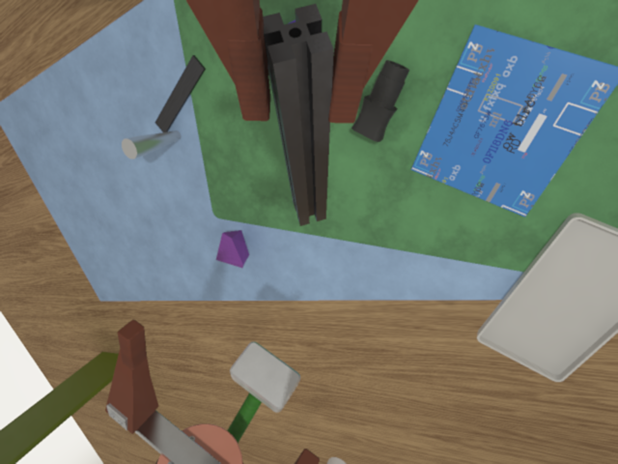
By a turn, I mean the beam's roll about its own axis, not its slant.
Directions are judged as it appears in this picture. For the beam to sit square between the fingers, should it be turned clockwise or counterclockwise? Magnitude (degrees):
Clockwise, 16°
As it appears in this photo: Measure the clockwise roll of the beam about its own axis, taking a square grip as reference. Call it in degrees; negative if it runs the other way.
-16
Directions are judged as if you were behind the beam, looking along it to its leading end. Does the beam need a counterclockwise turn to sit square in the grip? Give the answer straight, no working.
No
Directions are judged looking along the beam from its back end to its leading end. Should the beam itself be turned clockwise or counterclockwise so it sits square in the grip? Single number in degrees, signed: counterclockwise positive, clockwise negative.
-16
